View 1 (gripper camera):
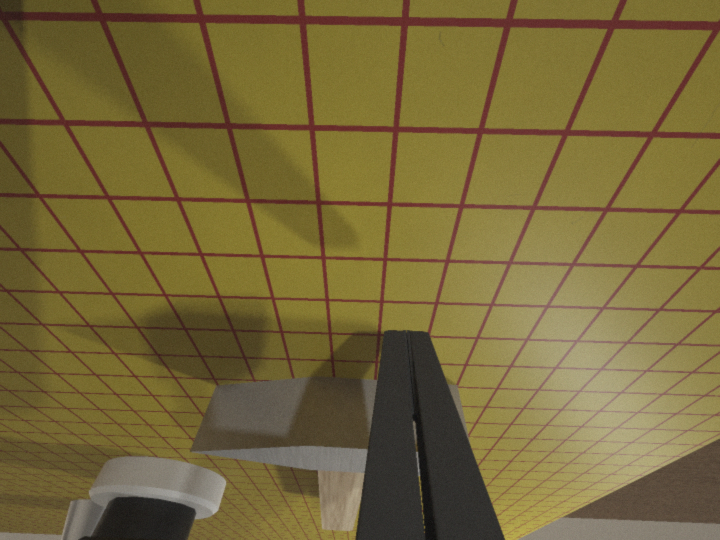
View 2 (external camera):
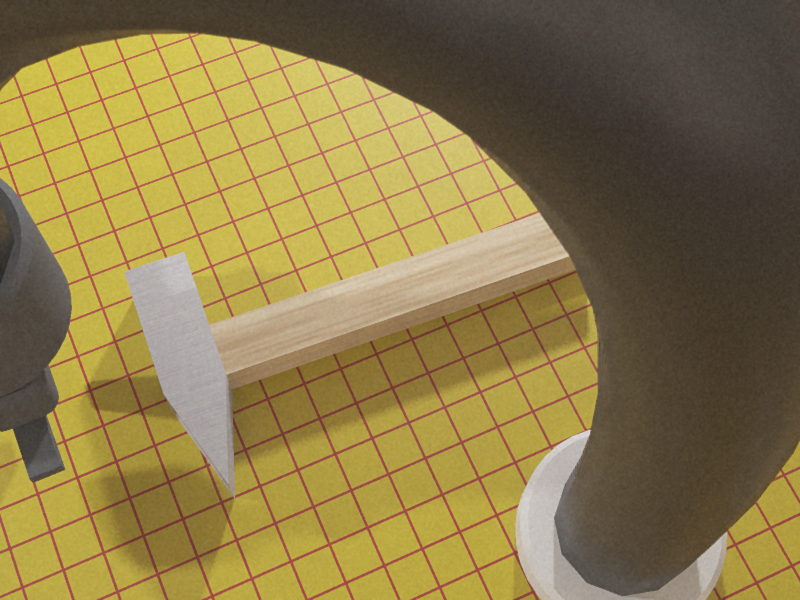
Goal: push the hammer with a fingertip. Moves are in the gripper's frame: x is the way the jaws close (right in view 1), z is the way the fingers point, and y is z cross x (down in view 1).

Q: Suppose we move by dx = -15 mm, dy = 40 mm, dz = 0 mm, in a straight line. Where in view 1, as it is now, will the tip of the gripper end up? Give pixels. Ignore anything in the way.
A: [354, 397]

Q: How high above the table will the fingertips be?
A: 14 mm

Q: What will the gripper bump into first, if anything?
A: Nothing
